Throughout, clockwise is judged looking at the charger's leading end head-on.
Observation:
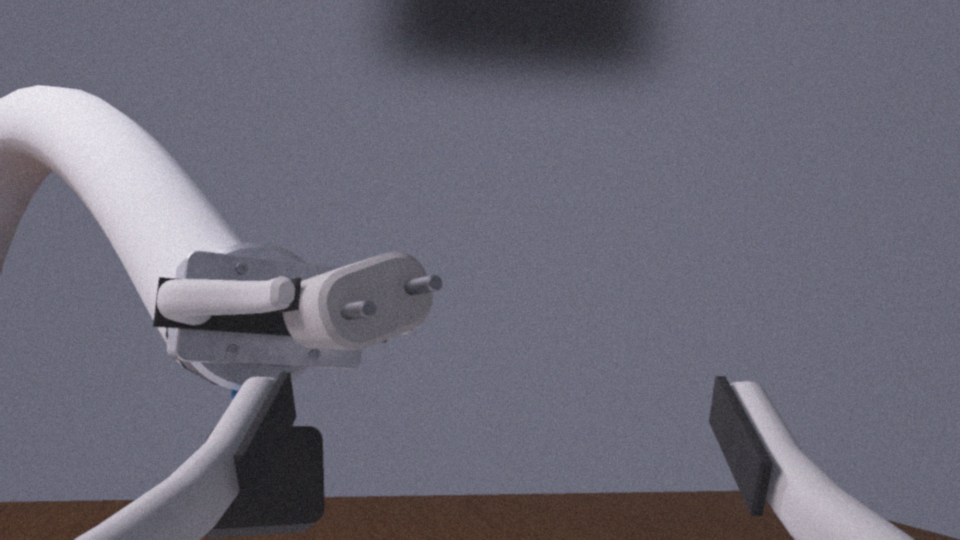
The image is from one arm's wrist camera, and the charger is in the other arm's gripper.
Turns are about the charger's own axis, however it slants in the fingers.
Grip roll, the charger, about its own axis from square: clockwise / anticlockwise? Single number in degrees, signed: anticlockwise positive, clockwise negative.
25
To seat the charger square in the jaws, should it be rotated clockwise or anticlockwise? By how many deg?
Clockwise, 25°
